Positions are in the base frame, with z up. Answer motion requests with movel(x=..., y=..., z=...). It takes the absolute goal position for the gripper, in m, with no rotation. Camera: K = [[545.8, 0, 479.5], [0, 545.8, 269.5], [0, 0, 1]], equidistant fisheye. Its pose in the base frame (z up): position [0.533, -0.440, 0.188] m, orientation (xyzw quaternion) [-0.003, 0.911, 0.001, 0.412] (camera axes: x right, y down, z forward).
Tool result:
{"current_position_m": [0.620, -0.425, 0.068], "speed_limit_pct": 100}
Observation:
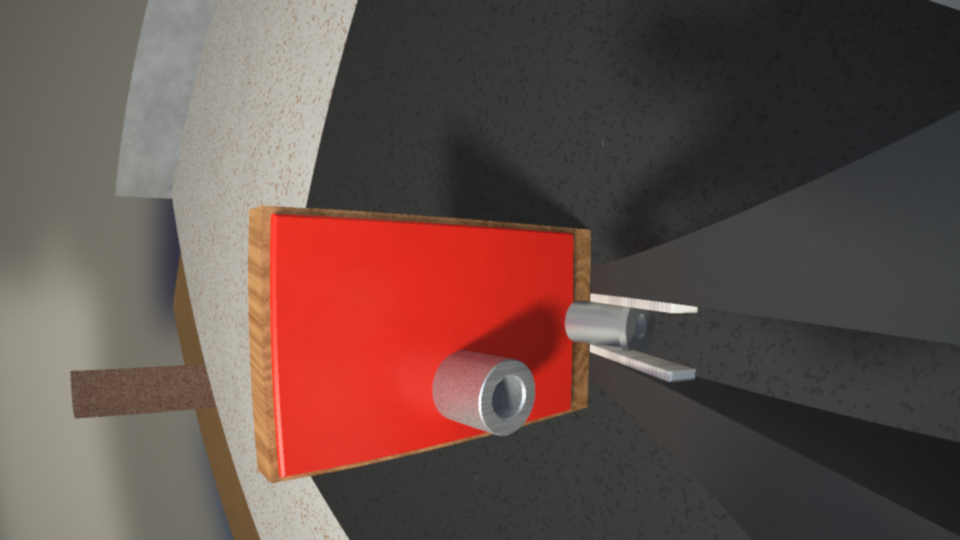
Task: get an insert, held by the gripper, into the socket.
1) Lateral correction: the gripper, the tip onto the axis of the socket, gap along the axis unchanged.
movel(x=0.620, y=-0.400, z=0.071)
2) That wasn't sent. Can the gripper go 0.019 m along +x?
movel(x=0.639, y=-0.425, z=0.068)
